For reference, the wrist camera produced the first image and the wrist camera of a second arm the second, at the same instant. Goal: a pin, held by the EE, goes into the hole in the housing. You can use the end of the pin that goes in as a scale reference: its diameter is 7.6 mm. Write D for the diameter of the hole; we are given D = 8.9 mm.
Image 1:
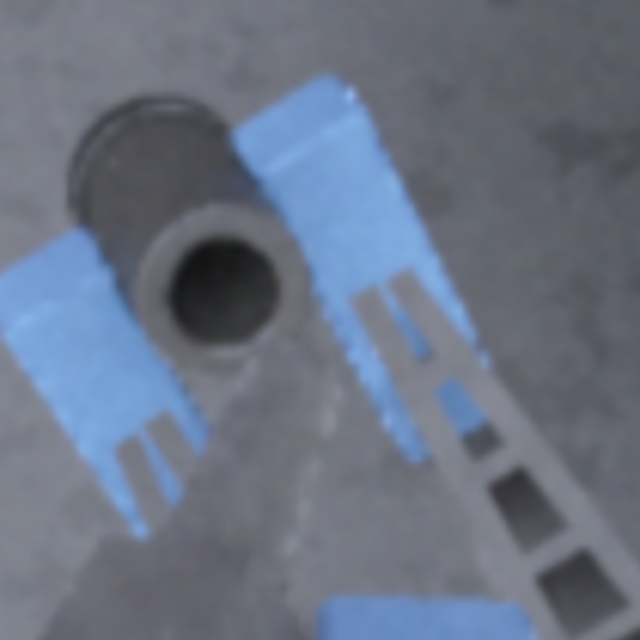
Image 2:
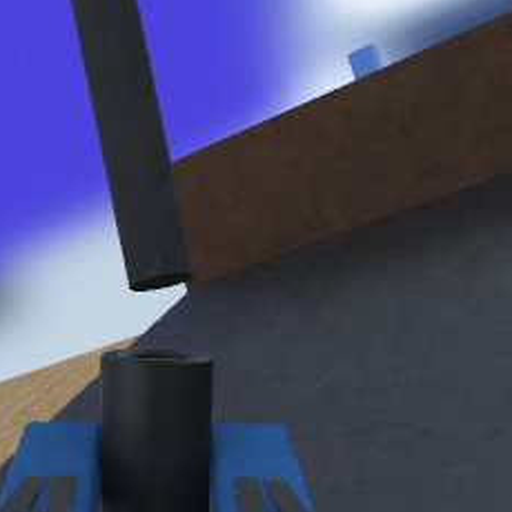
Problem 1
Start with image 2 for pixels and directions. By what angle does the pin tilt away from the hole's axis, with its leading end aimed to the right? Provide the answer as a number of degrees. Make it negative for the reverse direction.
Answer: 12
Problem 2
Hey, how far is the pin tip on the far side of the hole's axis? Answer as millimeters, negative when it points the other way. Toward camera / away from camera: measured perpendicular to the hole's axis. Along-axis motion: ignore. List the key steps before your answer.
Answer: Image 2: leading end at (161, 282), hole at (157, 353)
Image 1: leading end at (289, 390), hole at (225, 295)
Let g be the gap along the axis, d the offset away from image 2's camera, and s the offset to the right in image 2
s ≈ 0.5 mm
In image 2 it looks 8.1 mm out along the axis: 0.99 g + 0.12 d = 8.1
In image 1 it looks 8.5 mm out along the axis: 0.33 g - 0.94 d + 0.03 s = 8.5
Solving: g = 8.9 mm, d = -5.9 mm
Answer: -5.9
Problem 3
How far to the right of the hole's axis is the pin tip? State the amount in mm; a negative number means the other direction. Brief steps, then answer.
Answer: Leading end at (161, 282), hole at (157, 353)
Gap along the axis ≈ 8.9 mm
Pushed straight in, it lands at (160, 359)
Its miss has a component of 3.8 px to the right
Scale that way ≈ 8.35 px/mm
Offset = 3.8 / 8.35 = 0.5 mm
Answer: 0.5
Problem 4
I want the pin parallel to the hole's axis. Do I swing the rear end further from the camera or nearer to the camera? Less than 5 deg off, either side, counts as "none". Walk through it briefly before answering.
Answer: If it were straight, the pin would be seen about 88° from end-on
It's seen about 101° from end-on
Its rear end leans 101 - 88 = 13° further from the camera, so its leading end points nearer to the camera
Answer: nearer
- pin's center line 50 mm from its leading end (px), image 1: (199, 610)
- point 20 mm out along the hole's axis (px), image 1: (277, 377)
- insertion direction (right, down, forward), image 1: [-0.15, -0.40, 0.91]
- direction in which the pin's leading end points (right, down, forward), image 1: [0.15, -0.31, 0.94]
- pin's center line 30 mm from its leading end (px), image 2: (109, 28)
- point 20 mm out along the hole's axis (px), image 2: (159, 185)
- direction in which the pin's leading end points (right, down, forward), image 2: [0.20, 0.98, -0.03]
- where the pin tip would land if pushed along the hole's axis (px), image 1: (266, 354)
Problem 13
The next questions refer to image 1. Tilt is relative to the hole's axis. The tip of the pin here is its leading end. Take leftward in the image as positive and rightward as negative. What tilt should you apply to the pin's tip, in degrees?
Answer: 17°
